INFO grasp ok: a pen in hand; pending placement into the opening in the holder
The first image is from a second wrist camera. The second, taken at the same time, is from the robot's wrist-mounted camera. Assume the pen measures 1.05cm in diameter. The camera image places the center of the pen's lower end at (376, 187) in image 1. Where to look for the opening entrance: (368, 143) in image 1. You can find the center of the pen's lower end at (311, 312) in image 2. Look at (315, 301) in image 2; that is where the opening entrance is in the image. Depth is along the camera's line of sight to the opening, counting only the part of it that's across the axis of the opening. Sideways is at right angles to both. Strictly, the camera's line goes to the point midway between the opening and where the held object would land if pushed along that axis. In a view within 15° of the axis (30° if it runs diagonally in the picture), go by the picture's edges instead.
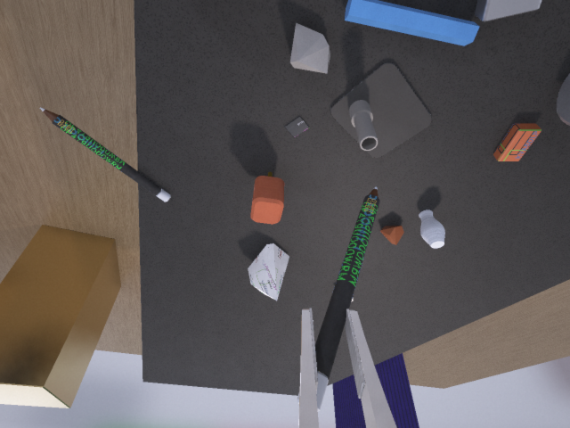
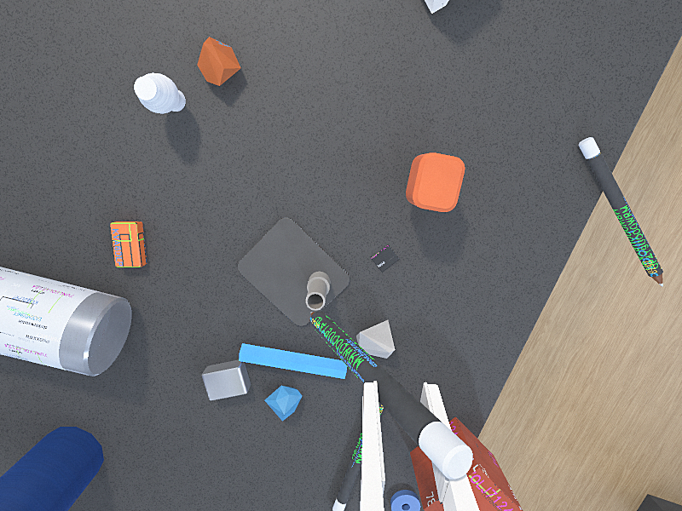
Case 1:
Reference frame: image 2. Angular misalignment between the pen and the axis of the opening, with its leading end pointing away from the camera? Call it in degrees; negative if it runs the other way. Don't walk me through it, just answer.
+6.6
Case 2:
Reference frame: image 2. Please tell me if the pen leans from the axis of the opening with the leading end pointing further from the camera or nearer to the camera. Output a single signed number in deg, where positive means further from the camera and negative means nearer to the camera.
+6.6
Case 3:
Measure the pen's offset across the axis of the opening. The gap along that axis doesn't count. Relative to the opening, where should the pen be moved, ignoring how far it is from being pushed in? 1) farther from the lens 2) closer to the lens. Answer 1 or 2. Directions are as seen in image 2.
1
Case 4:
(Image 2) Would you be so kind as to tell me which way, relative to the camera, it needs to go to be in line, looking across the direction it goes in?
Away from the camera
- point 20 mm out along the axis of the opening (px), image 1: (373, 160)
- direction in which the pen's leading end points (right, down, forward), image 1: [0.39, -0.72, 0.58]
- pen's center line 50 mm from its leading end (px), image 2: (341, 343)
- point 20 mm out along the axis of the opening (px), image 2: (313, 311)
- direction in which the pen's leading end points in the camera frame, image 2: [-0.37, -0.17, 0.92]
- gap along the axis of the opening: 41 mm
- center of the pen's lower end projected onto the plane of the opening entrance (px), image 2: (315, 292)
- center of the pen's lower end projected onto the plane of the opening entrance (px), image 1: (366, 151)
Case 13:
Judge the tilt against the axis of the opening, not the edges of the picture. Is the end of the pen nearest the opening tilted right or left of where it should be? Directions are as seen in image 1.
right
